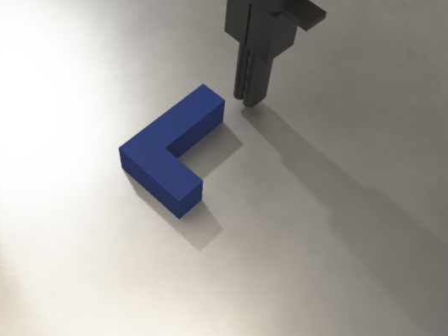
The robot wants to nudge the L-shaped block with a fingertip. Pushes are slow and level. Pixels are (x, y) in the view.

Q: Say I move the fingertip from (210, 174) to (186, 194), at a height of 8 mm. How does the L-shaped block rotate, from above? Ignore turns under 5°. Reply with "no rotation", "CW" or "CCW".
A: CW
